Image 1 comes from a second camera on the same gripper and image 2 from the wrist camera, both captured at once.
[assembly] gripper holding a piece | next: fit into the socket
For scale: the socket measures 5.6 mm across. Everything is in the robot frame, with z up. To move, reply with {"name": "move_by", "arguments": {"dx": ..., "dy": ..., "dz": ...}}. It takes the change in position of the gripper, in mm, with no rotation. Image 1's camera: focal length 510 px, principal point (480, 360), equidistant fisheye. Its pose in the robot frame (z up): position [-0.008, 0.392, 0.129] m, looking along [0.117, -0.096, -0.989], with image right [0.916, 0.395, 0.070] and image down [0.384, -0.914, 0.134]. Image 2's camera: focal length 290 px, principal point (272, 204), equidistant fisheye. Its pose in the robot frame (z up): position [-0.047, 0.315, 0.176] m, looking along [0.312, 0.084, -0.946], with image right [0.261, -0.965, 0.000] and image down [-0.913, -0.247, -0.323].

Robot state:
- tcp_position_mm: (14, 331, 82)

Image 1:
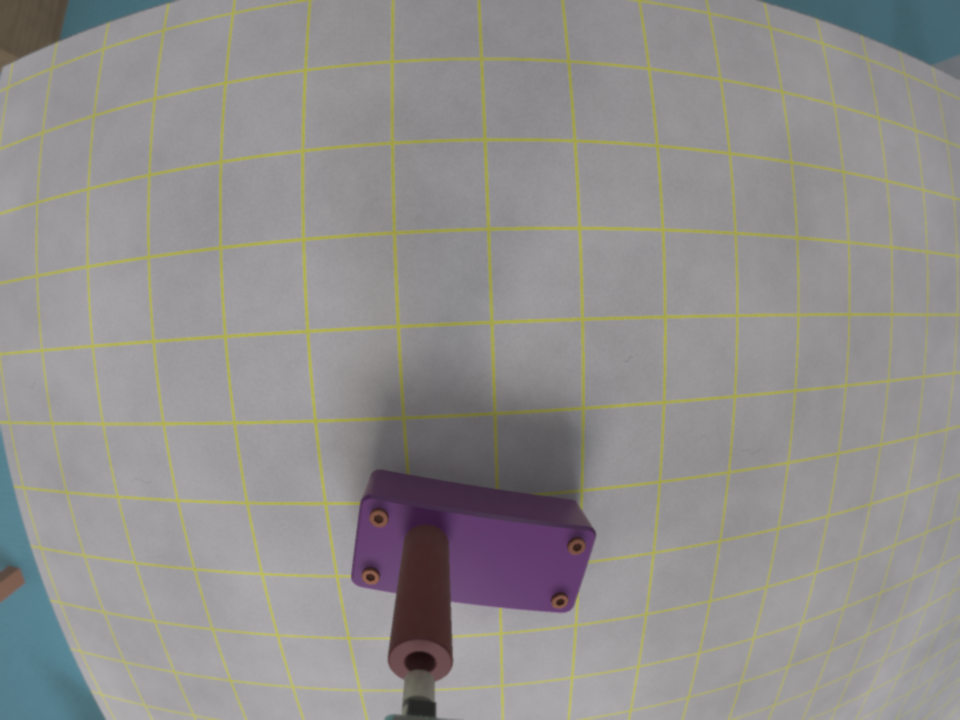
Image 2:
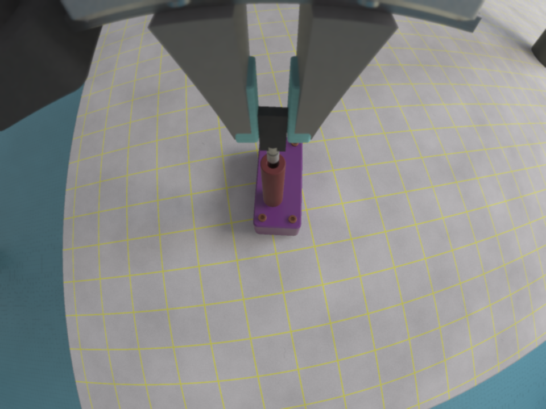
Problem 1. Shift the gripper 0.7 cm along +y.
{"name": "move_by", "arguments": {"dx": 0, "dy": 7, "dz": 0}}
